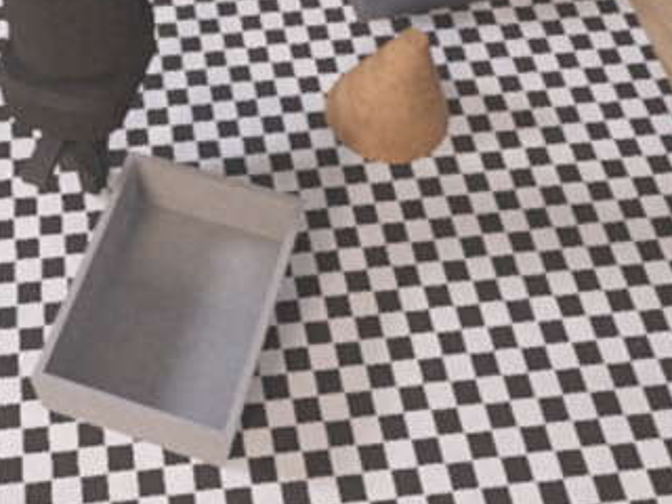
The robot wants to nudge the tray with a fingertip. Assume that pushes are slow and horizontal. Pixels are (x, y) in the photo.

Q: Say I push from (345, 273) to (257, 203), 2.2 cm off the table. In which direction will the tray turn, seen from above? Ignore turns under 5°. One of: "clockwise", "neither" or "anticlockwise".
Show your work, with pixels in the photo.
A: In the photo, it goes mostly left.
The center of mass is at (175, 307). Projected to the push's height, it's at (175, 300).
The push's line passes above the center of mass.
Pushing left, above the center of mass, turns it counterclockwise.
Answer: anticlockwise
